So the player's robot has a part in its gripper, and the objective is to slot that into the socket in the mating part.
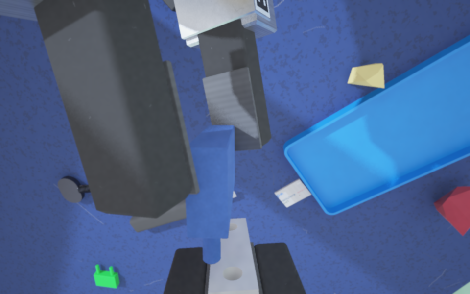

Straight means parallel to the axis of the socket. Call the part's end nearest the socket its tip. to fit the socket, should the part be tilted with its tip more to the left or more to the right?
right

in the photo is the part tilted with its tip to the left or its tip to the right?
left

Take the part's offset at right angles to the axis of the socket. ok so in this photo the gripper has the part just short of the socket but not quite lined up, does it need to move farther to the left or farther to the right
farther to the right

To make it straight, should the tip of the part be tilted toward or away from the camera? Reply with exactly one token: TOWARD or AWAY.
TOWARD

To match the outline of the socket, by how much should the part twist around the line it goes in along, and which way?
Anticlockwise, 5°.

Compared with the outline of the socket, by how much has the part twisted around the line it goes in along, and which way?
Clockwise, 5°.

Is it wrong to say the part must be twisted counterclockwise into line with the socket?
No

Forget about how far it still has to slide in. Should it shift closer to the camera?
No

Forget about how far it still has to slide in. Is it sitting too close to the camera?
Yes

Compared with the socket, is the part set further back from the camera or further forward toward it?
Further forward

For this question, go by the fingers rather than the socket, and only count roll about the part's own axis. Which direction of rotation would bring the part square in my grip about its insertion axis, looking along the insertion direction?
Clockwise
